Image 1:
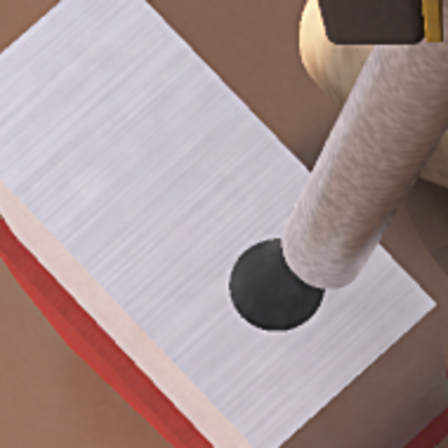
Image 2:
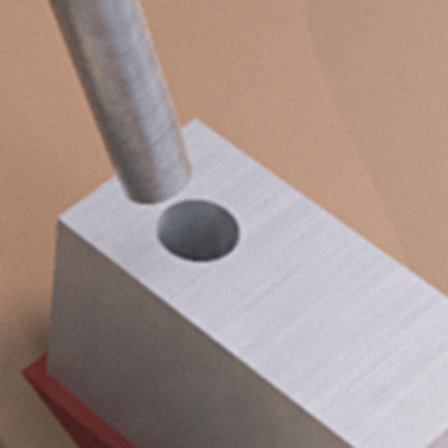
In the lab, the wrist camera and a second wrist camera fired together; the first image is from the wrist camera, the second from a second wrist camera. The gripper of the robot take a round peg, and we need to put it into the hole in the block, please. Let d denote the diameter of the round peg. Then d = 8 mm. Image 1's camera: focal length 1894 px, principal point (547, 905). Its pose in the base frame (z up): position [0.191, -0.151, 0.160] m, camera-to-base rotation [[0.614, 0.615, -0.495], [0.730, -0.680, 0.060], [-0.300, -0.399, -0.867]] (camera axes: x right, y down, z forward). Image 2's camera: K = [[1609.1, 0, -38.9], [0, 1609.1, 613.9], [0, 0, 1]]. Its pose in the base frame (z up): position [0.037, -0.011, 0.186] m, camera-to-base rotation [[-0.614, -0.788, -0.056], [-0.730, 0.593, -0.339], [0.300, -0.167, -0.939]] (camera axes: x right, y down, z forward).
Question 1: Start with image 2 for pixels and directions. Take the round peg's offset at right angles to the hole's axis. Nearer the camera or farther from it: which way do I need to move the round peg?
Farther from it.
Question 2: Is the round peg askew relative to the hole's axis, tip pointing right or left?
right
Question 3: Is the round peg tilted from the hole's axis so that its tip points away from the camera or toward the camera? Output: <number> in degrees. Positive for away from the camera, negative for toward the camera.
5
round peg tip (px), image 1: (323, 247)
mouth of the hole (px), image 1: (277, 285)
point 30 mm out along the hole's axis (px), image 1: (225, 134)
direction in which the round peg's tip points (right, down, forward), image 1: [-0.34, 0.10, 0.94]
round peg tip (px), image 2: (156, 175)
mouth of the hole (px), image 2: (197, 230)
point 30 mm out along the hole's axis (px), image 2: (237, 10)
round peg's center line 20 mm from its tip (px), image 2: (106, 36)
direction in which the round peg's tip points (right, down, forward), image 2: [0.34, 0.45, 0.82]
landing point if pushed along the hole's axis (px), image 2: (148, 230)
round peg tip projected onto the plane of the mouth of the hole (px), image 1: (333, 285)
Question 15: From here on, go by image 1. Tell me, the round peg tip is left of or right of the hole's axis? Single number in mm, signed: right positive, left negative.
5.3
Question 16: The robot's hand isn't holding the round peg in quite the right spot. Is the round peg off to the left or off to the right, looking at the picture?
It's off to the right.
